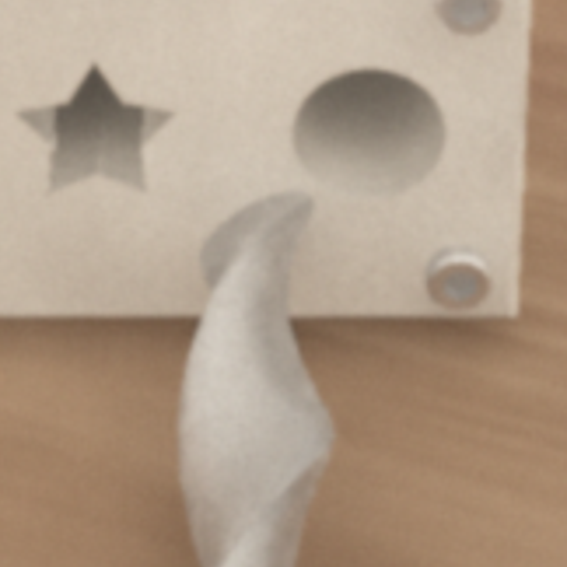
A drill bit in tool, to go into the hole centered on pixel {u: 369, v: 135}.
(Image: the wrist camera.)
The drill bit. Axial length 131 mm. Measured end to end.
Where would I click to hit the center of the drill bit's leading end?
(256, 231)
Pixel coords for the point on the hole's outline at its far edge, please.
(371, 200)
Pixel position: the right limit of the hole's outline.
(445, 131)
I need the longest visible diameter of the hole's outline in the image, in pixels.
154 px
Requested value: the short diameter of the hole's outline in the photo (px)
131 px
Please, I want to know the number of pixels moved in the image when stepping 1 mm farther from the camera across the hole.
9.9
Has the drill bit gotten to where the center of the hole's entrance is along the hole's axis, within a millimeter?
Yes
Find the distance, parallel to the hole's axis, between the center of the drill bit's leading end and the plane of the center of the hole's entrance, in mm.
0.2 mm
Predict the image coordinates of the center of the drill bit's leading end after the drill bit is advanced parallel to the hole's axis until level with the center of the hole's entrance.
(256, 230)
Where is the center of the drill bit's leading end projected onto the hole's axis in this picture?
(369, 136)
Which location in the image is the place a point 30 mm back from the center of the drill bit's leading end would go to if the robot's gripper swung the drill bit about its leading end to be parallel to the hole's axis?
(260, 489)
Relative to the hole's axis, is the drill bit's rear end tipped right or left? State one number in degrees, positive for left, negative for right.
0
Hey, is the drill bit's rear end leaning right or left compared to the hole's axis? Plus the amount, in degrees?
0 deg
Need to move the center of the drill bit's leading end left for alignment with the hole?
No
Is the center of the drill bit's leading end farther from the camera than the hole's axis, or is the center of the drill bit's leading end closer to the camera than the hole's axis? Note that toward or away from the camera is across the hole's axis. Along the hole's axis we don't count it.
Farther
